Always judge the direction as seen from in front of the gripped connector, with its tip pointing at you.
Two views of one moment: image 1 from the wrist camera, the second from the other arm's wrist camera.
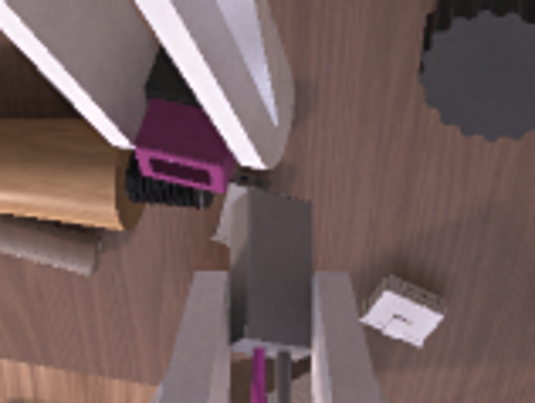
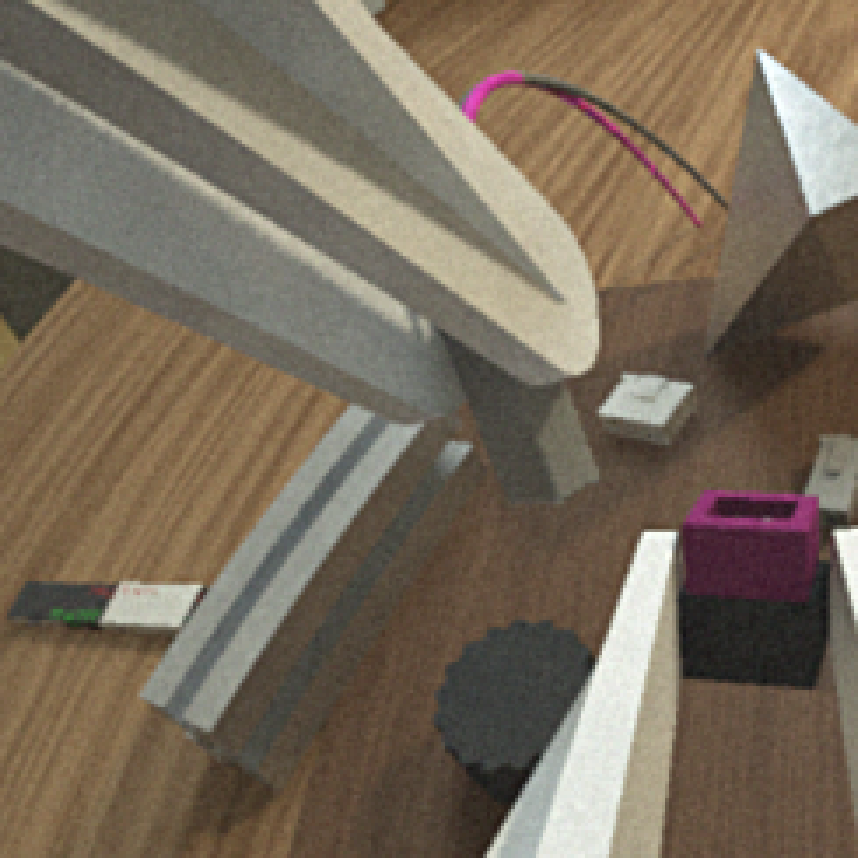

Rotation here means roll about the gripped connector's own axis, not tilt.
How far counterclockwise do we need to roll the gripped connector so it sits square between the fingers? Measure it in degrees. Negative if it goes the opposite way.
-29
